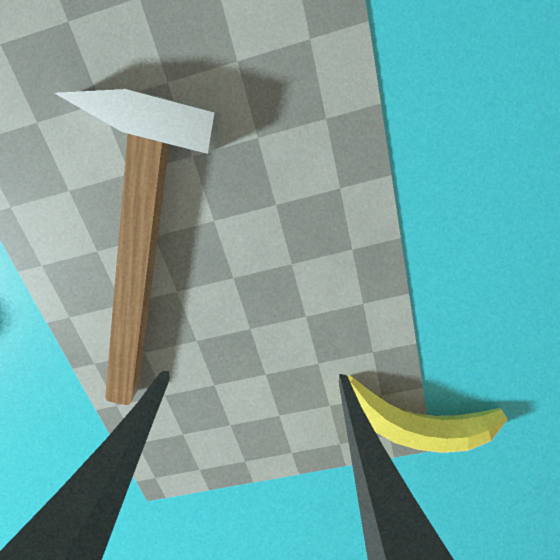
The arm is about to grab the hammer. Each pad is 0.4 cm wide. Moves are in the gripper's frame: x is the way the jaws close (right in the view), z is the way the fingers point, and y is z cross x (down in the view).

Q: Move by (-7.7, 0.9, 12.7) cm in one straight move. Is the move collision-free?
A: Yes.

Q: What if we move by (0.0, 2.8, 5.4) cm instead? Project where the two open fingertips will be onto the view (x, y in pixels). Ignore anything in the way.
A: (204, 355) and (321, 357)

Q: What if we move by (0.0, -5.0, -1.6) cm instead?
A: (134, 254) and (359, 258)

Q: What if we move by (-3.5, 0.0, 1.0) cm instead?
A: (85, 356) and (243, 359)

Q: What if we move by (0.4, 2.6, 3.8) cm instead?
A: (206, 370) and (334, 372)

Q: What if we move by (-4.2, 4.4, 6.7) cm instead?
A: (136, 365) and (243, 367)

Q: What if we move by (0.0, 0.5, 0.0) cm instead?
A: (170, 385) and (337, 389)

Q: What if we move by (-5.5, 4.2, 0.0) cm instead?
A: (42, 458) and (193, 461)
